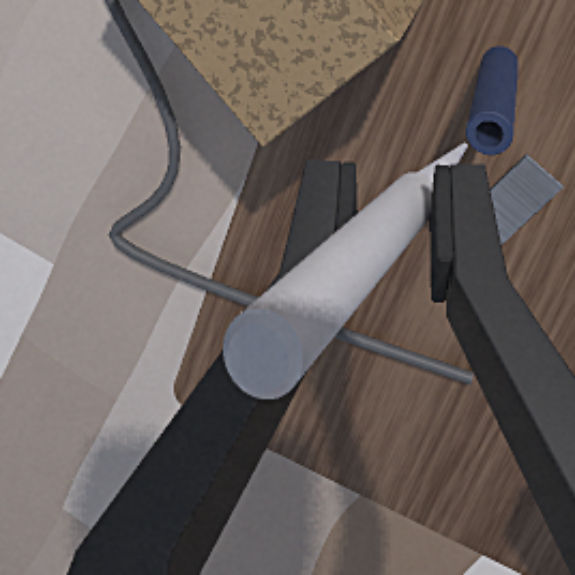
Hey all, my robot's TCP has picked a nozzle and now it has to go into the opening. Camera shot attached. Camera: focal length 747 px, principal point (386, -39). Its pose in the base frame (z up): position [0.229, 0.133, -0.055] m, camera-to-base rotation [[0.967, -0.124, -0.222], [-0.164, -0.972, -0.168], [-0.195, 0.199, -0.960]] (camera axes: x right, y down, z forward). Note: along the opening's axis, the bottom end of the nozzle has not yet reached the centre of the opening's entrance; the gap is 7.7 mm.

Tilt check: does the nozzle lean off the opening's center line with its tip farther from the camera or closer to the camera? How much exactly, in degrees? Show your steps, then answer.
Tip at (464, 145)
50 mm back along its center line: (413, 198)
If it were straight, that would be at (436, 275)
The difference has a component of 62.7 px closer to the camera
At about 5.28 px/mm, that's 62.7 / 5.28 = 11.9 mm
Its rear end leans asin(11.9 / 50) = 14° that way, so its tip points farther from the camera
Answer: Farther, 14°
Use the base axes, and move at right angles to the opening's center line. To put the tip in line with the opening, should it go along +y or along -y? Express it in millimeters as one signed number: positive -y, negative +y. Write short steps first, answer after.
Move right ≈ 5.2 mm, along [0.95, -0.30, 0.00]
Move farther from the camera ≈ -0.7 mm, along [-0.30, -0.95, 0.00]
y: 5.2 × -0.3 + -0.7 × -0.95 = -0.9 mm
Answer: 0.9
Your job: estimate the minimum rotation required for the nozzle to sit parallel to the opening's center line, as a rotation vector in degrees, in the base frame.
[15, 3, 0]
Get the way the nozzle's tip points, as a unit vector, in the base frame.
[0.04, -0.26, -0.96]
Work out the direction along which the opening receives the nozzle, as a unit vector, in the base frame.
[0.00, 0.00, -1.00]
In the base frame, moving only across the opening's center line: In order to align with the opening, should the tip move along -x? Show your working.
Move right ≈ 5.2 mm, along [0.95, -0.30, 0.00]
Move farther from the camera ≈ -0.7 mm, along [-0.30, -0.95, 0.00]
x: 5.2 × 0.95 + -0.7 × -0.3 = 5.1 mm
Answer: No
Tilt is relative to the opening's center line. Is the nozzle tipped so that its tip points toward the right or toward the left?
Its tip points toward the right.
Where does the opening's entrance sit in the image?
(489, 134)
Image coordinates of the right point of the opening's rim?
(503, 137)
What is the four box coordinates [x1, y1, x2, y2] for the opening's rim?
[475, 120, 503, 147]
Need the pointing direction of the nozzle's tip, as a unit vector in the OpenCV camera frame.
[0.27, 0.06, 0.96]
